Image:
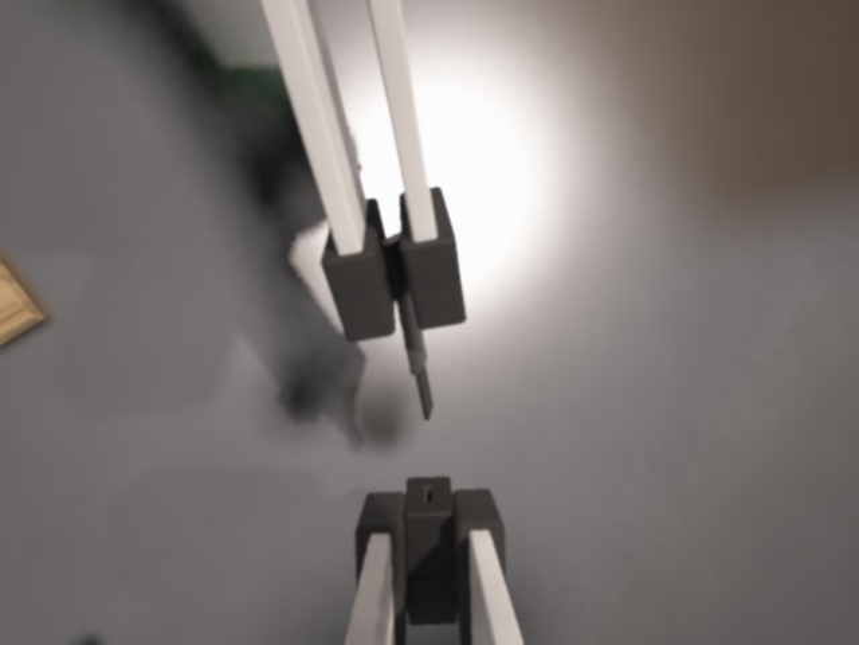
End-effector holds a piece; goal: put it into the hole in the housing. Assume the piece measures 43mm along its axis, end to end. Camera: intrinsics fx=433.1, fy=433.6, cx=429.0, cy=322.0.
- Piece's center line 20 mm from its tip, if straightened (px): [426, 331]
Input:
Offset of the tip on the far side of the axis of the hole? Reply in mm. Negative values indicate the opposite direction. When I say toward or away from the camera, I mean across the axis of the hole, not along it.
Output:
6.2
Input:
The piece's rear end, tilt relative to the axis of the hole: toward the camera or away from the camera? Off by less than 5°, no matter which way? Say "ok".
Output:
Toward
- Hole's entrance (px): [428, 493]
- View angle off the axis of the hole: 58°
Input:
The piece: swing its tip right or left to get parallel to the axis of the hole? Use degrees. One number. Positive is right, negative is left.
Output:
-8
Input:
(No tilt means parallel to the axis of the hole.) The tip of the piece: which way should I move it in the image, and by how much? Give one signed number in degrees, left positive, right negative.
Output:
8°
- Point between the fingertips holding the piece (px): [405, 296]
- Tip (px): [429, 413]
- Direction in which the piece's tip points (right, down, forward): [0.17, 0.90, 0.40]
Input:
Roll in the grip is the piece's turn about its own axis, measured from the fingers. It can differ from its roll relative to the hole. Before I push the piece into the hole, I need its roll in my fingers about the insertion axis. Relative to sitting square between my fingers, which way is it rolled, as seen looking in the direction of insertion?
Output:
Clockwise
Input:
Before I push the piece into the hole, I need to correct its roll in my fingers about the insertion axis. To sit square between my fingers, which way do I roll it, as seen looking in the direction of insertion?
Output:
Counterclockwise
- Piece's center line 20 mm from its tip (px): [414, 339]
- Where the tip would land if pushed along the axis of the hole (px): [431, 479]
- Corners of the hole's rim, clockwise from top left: [425, 486], [431, 486], [432, 500], [426, 501]
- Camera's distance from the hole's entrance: 10.9 cm
